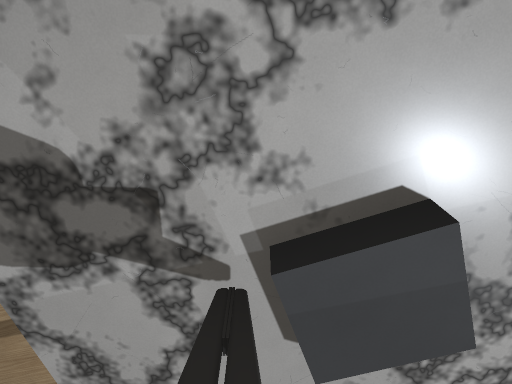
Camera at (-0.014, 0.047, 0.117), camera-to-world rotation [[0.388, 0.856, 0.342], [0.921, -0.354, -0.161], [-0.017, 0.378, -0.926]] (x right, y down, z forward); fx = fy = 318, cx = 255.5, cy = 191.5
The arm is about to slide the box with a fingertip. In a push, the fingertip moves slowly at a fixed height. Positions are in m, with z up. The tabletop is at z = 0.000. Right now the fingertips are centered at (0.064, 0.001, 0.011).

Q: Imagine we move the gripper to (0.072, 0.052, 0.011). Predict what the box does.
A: It slides, and turns clockwise by about 25° (seen from above).
